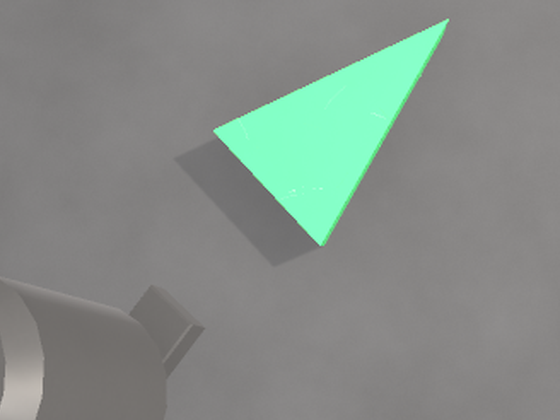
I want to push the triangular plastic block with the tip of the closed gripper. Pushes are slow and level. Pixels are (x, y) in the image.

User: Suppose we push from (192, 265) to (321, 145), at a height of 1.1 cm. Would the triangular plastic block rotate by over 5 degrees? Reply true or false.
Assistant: false
